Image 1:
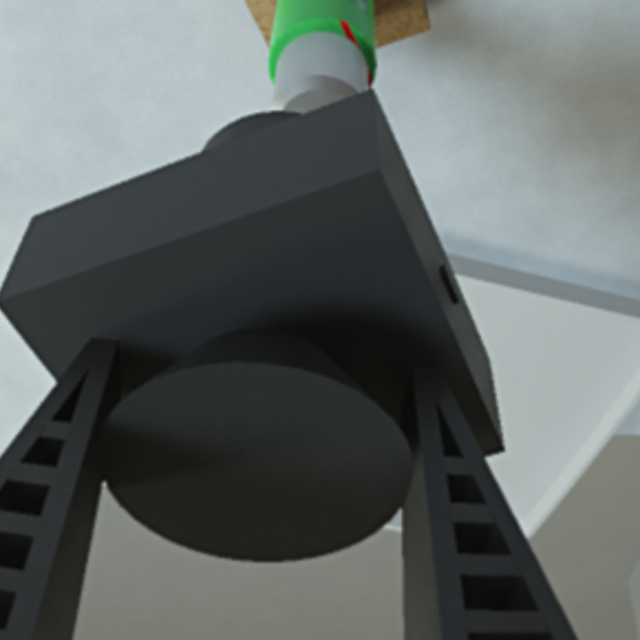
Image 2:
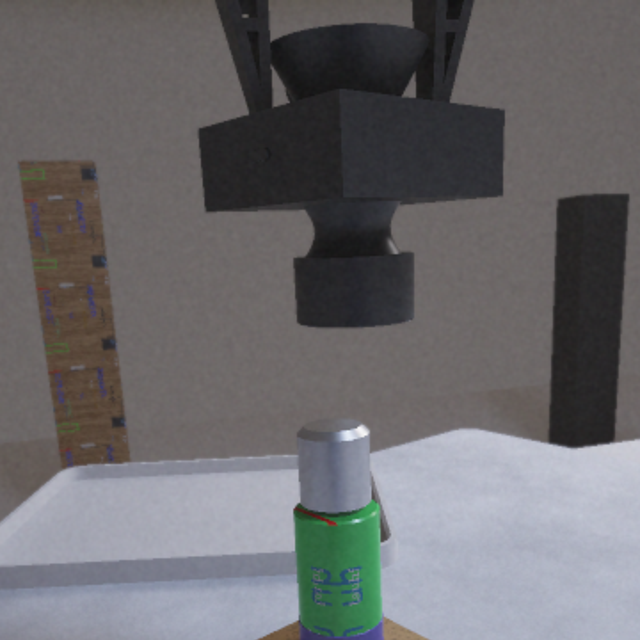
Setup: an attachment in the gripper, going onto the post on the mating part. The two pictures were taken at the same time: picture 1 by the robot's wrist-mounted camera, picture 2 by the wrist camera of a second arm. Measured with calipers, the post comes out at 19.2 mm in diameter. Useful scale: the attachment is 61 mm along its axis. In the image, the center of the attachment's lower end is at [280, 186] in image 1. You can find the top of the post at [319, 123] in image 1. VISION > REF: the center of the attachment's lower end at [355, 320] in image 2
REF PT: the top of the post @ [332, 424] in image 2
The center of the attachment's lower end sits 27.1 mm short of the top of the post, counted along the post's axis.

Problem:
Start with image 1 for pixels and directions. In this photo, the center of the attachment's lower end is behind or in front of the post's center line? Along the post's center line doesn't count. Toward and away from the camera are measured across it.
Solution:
In front
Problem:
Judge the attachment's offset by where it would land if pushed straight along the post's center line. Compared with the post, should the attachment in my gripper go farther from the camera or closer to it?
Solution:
It should go farther from the camera.
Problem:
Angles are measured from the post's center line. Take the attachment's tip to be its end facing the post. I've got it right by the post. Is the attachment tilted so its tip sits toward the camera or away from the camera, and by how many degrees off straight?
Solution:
Tip away from the camera, 2°
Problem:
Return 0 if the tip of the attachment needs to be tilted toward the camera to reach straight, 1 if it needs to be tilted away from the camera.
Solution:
0
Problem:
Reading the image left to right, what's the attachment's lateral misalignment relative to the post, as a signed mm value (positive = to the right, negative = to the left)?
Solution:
-6.0 mm
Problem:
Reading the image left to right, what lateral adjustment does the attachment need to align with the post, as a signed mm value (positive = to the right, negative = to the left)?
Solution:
+6.0 mm
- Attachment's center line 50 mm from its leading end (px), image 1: [260, 409]
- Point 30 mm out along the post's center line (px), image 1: [313, 219]
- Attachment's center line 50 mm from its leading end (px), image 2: [347, 99]
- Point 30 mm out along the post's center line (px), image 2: [327, 308]
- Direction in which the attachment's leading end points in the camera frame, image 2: [0.05, 0.96, 0.28]
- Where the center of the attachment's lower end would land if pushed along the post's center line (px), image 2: [358, 426]
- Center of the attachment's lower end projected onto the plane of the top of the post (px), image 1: [289, 103]
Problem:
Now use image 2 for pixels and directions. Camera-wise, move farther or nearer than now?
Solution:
Farther
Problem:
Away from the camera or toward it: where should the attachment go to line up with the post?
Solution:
Away from it
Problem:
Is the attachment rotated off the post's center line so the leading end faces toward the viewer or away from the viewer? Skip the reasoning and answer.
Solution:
Away
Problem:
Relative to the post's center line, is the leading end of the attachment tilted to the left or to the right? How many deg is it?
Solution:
0 degrees
